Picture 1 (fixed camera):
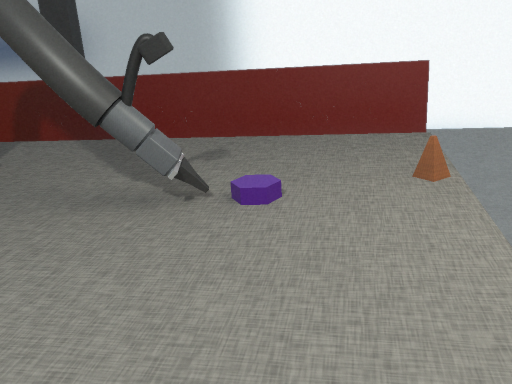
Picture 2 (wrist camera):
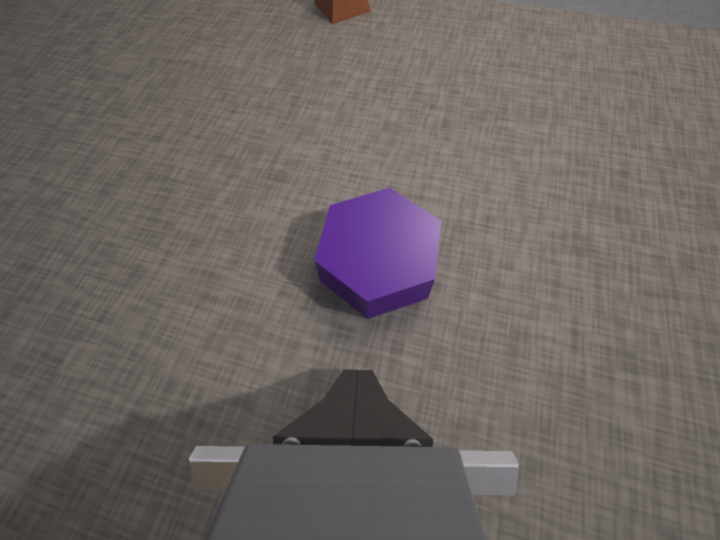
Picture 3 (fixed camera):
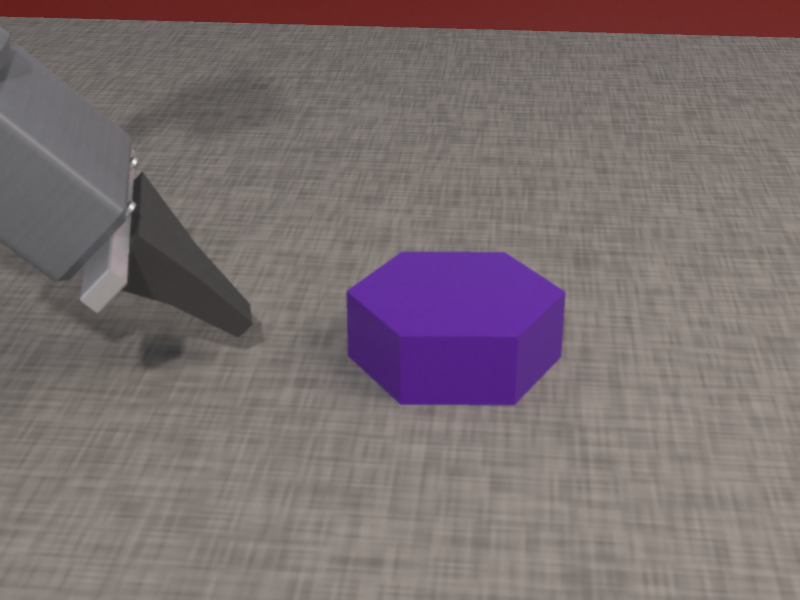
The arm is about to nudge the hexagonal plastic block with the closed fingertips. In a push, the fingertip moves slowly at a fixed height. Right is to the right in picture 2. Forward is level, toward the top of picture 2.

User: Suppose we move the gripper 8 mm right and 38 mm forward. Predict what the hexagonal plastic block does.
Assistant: It slides along with almost no turn.

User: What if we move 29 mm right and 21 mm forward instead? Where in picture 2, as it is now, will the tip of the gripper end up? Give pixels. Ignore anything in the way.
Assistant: [424, 328]
